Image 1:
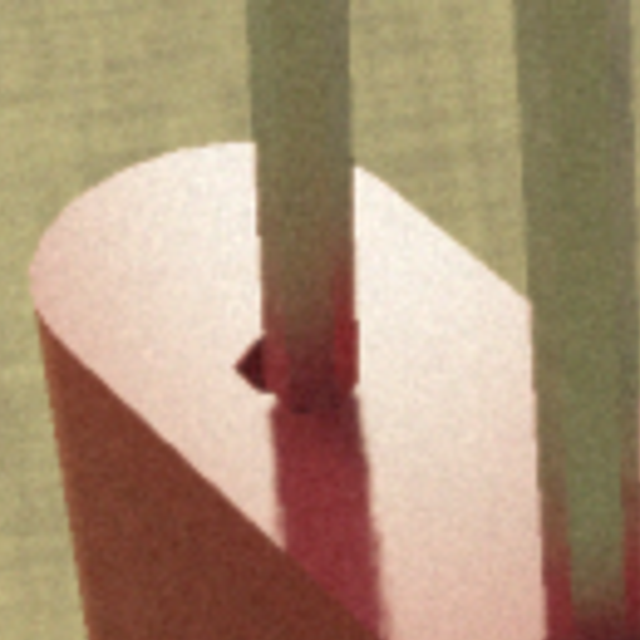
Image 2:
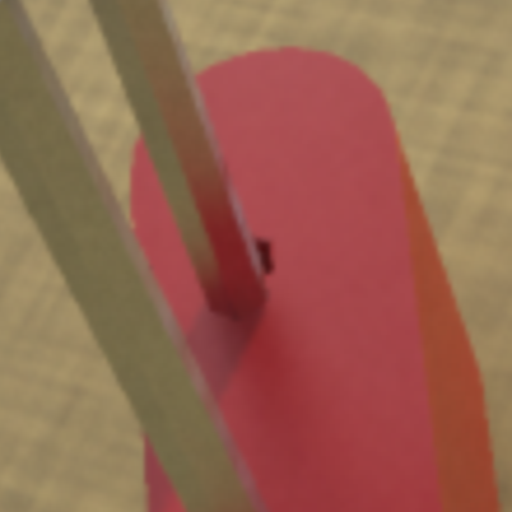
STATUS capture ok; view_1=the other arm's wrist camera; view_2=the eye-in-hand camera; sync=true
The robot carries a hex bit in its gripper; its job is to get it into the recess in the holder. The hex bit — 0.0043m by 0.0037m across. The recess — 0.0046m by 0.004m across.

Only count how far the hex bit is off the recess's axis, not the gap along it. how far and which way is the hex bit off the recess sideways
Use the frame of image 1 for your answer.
1.1 mm right

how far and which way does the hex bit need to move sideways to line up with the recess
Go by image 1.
1.1 mm left

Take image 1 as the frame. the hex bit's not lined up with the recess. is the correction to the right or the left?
to the left

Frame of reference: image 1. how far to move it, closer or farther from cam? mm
farther, 2.6 mm

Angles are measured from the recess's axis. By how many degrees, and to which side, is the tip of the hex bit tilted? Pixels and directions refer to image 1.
3° to the left

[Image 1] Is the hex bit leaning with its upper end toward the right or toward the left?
Its upper end is leaning toward the right.

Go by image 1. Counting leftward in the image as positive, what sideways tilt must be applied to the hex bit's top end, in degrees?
3°
